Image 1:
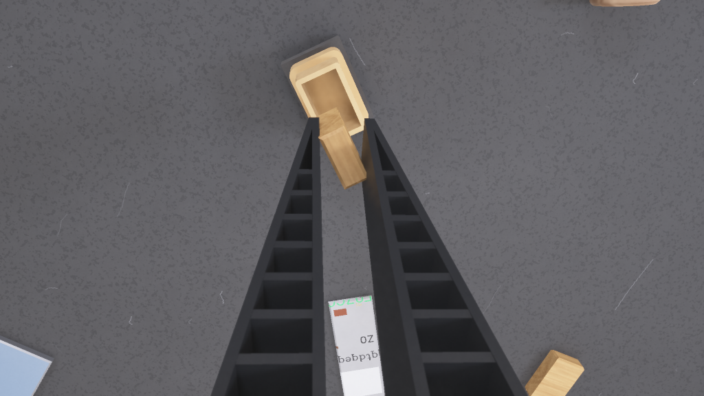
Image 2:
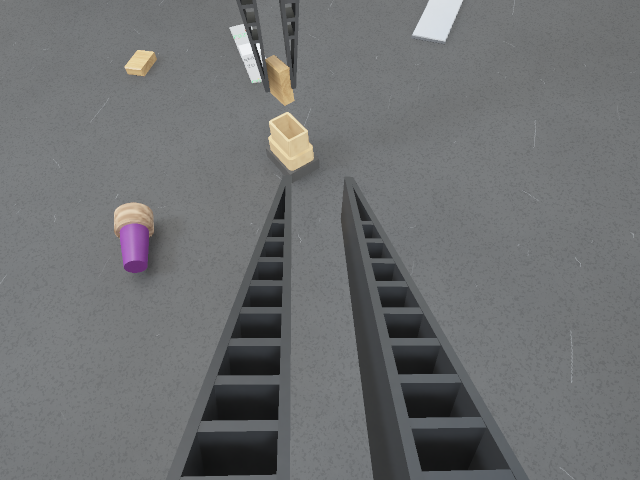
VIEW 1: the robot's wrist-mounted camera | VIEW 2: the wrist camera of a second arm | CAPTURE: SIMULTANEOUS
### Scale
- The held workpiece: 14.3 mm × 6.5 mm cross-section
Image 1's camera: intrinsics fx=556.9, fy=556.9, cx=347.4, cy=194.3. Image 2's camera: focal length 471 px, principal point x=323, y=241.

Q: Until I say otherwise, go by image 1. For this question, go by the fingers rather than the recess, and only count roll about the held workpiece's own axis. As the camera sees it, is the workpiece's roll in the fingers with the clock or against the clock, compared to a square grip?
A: against the clock

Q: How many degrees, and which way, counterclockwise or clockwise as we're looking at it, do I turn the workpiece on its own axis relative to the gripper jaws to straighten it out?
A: 27 degrees clockwise

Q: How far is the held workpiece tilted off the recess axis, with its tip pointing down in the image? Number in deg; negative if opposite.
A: 1

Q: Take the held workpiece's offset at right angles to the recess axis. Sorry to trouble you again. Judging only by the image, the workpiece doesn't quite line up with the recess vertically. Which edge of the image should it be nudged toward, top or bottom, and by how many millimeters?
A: Top, 4.4 mm

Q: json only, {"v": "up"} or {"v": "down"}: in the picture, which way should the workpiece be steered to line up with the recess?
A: {"v": "up"}
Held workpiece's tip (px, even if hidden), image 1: x=336, y=135
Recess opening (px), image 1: x=331, y=105
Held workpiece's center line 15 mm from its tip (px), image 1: x=341, y=150
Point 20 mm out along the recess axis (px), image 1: x=335, y=121
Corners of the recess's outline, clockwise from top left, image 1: x=301, y=84, x=335, y=68, x=361, y=125, x=328, y=141
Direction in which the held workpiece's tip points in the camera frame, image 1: [-0.10, -0.35, 0.93]
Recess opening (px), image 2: x=288, y=126
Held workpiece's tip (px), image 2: x=282, y=97
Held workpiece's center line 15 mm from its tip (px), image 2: x=278, y=75
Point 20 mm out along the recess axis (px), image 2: x=284, y=98
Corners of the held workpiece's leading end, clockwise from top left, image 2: x=272, y=94, x=280, y=90, x=292, y=101, x=285, y=105
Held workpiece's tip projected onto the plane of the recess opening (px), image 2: x=286, y=121
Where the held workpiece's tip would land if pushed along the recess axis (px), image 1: x=333, y=120
